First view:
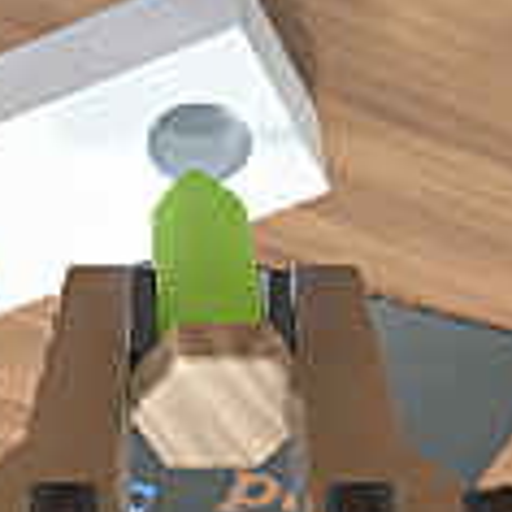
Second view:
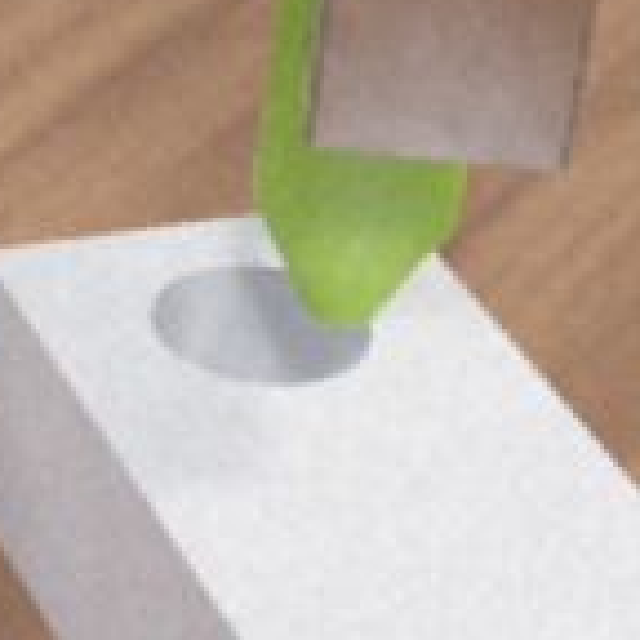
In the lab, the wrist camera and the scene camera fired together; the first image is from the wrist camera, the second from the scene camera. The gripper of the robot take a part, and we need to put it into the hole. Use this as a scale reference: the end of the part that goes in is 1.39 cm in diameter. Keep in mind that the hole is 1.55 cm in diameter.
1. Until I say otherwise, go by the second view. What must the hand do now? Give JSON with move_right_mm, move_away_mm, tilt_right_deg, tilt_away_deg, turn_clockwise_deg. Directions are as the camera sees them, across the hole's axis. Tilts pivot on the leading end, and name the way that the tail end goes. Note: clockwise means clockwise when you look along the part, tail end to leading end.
{"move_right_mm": -5.2, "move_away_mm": 0.5, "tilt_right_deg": 0, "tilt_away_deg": -4, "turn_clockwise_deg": 0}
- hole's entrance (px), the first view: (199, 145)
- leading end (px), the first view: (194, 183)
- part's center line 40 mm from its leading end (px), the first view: (219, 397)
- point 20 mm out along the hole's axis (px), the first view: (200, 237)
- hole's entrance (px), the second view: (260, 323)
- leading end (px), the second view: (338, 310)
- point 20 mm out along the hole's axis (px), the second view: (294, 74)
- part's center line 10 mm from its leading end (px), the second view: (357, 181)
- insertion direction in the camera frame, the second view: [-0.02, 0.85, 0.53]
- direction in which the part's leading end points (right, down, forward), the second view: [-0.04, 0.88, 0.47]
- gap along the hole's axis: 2.3 mm
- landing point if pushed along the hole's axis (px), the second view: (334, 338)
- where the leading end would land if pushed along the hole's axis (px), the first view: (194, 173)
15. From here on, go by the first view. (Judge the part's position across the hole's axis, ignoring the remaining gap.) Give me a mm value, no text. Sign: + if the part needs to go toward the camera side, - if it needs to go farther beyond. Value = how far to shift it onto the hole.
5.1
